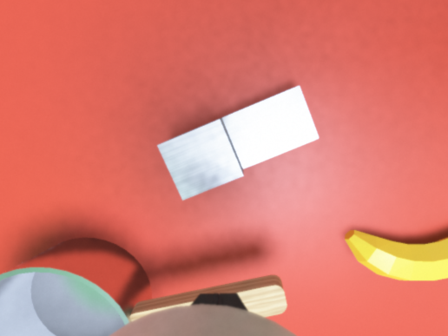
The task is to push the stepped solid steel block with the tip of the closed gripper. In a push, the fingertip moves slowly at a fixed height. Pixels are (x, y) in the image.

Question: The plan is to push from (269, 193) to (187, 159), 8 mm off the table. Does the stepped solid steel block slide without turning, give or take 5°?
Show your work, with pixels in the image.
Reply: In the image, it goes mostly left.
The center of mass is at (227, 145).
The push's line passes below the center of mass.
Pushing left, below the center of mass, turns it clockwise.
Answer: No.
